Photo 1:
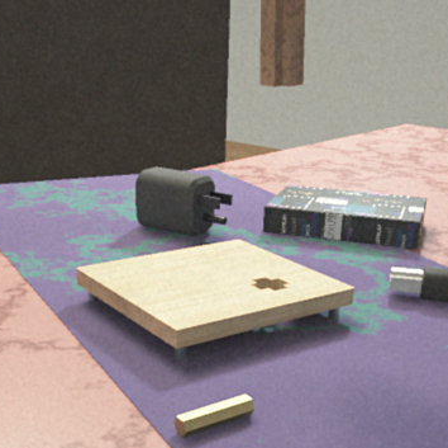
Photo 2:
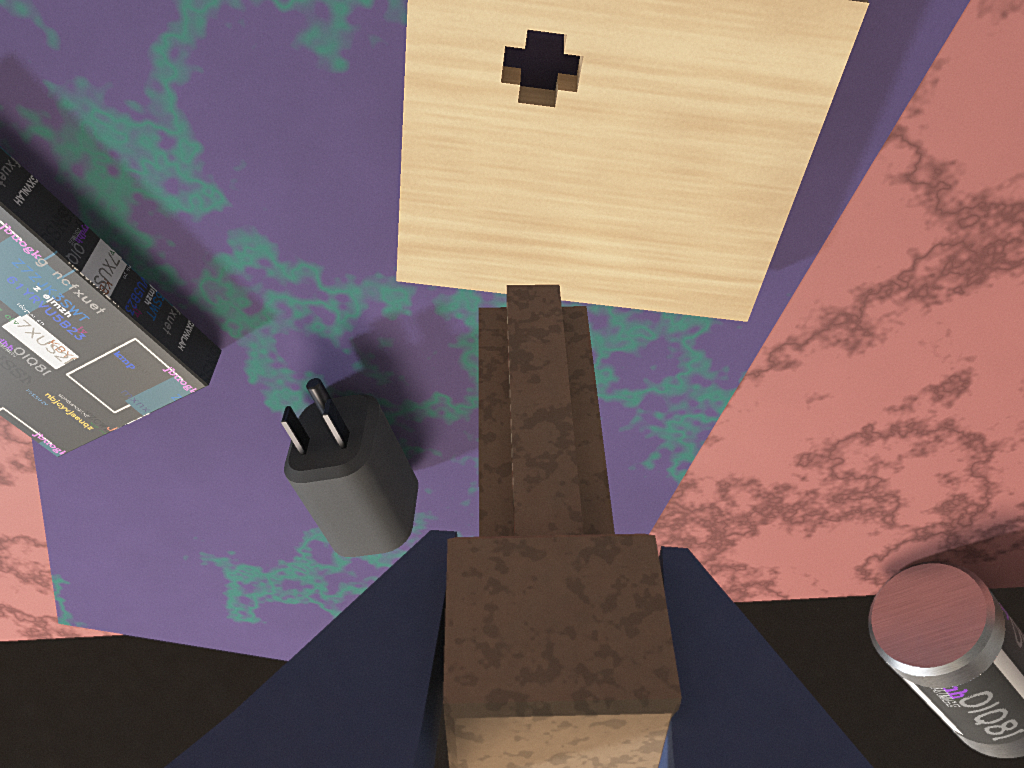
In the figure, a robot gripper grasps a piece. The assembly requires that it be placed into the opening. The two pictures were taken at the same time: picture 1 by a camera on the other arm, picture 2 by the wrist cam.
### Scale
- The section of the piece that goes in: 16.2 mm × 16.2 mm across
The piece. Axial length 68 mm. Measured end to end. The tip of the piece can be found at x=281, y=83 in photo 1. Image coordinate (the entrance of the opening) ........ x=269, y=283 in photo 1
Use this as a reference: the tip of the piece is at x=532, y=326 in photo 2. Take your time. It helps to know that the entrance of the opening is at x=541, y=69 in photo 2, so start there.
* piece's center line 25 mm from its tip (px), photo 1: x=282, y=14
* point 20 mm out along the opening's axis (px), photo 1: x=272, y=239
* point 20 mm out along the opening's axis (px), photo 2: x=539, y=116
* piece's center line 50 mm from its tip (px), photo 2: x=549, y=612
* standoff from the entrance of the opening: 83.4 mm
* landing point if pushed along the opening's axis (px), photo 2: x=541, y=70
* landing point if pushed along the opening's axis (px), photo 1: x=269, y=283
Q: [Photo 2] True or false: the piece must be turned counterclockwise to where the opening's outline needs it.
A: False
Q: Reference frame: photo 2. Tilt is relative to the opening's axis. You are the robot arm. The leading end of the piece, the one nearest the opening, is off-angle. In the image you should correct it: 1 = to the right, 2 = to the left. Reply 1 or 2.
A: 1
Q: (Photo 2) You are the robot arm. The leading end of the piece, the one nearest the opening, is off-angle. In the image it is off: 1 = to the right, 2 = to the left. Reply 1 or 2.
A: 2
